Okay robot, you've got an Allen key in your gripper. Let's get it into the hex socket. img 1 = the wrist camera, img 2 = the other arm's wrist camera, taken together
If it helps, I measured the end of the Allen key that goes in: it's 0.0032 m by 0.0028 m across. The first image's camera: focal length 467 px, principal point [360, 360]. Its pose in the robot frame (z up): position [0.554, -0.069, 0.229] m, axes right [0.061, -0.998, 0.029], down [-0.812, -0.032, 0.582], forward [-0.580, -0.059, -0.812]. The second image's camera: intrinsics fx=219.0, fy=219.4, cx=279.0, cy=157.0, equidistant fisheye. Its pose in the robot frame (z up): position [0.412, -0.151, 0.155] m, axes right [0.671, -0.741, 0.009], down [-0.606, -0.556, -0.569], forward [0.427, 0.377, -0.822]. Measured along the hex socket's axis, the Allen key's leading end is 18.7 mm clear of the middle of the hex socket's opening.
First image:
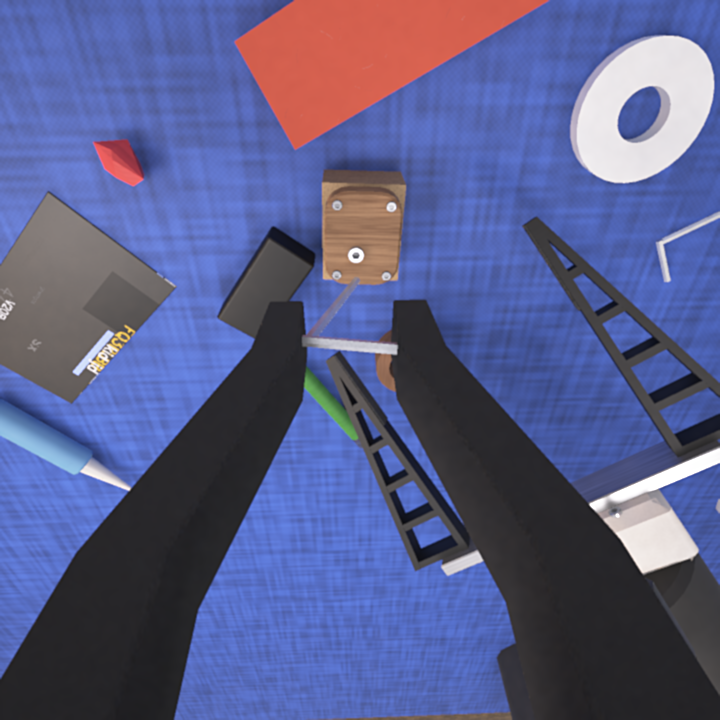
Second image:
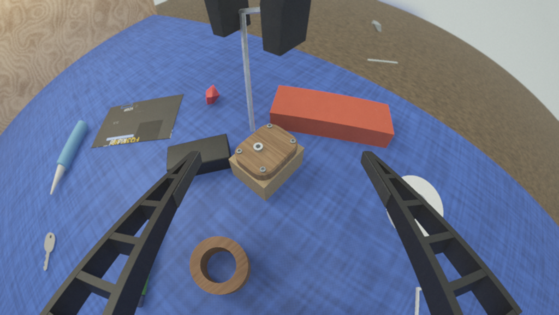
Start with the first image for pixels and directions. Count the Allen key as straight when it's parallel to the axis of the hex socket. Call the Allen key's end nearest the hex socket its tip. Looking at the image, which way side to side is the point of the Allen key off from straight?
Right
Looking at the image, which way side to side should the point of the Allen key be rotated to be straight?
Left
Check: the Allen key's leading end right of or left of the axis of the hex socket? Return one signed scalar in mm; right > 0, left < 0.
-0.3
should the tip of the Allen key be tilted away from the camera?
no
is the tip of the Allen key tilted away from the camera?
yes
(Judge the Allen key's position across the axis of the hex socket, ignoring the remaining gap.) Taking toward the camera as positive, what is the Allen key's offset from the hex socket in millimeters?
-2.9 mm
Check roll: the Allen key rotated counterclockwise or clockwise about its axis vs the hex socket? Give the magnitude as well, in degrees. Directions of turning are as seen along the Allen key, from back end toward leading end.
Unclear from this view: somewhere between 14° clockwise and 21° counterclockwise. I'd look again from closer, or from another side.
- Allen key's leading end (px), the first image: [356, 280]
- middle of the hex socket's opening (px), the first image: [356, 255]
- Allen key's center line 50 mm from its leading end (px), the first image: [327, 317]
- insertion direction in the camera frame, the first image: [-0.03, -0.58, 0.81]
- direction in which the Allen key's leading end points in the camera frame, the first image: [0.18, -0.39, 0.90]
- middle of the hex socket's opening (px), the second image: [258, 146]
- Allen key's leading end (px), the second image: [252, 130]
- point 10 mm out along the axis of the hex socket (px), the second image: [257, 137]
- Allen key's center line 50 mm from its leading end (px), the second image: [245, 50]
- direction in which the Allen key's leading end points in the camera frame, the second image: [0.03, 0.79, 0.62]
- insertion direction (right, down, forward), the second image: [-0.01, 0.57, 0.82]
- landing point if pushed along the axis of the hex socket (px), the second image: [255, 148]
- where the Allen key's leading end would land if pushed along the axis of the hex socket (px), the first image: [355, 261]
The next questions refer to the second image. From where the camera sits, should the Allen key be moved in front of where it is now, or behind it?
behind
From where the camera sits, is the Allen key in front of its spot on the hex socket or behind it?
in front
